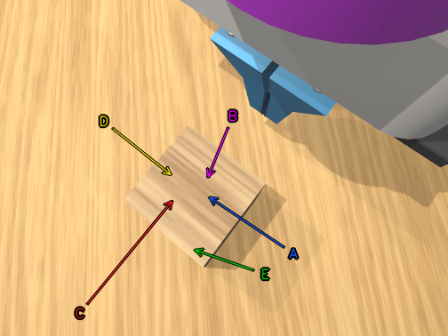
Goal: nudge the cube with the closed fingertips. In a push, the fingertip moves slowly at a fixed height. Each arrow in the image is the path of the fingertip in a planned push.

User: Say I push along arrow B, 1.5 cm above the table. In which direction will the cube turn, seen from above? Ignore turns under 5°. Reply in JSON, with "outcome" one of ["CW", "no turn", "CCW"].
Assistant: {"outcome": "no turn"}
